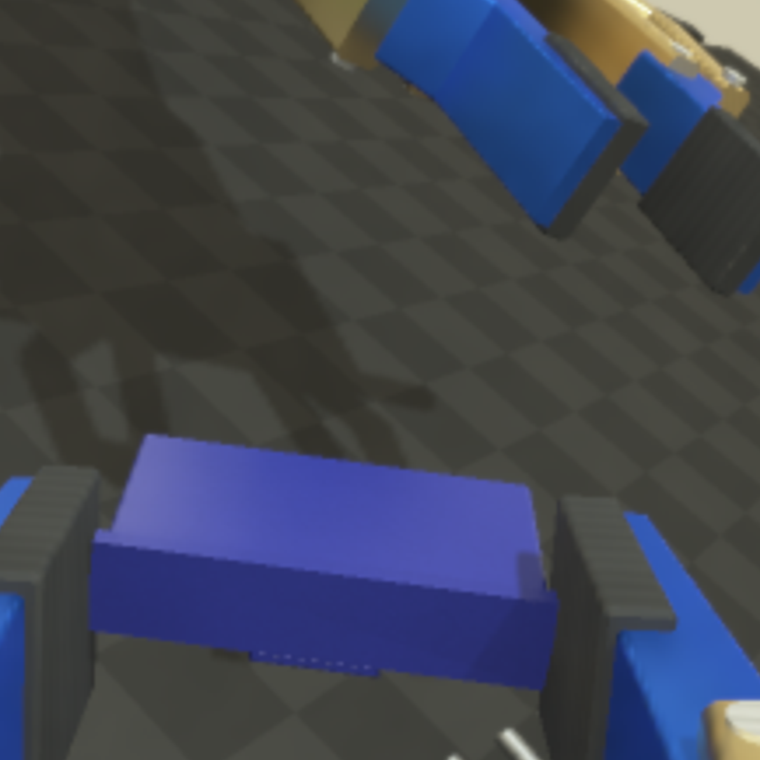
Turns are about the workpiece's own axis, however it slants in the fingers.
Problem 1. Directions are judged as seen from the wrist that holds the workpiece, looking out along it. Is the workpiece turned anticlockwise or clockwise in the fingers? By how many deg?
4° clockwise
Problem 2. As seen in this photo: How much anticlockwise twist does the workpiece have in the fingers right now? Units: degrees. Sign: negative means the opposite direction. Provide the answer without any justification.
-4
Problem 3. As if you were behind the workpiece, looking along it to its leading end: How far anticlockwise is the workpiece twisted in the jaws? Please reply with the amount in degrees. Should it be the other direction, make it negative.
-4
